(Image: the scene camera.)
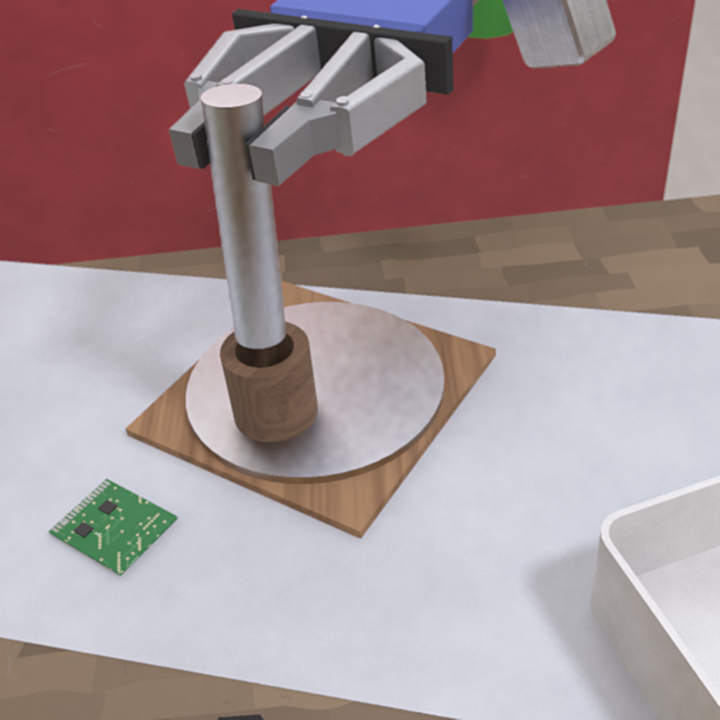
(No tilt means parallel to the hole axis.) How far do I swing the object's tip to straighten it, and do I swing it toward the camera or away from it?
3°, away from the camera
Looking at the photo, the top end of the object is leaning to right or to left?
right
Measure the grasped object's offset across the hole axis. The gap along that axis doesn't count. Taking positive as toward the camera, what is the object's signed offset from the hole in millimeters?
+1.6 mm
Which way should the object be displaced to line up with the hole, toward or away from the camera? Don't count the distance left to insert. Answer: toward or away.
away
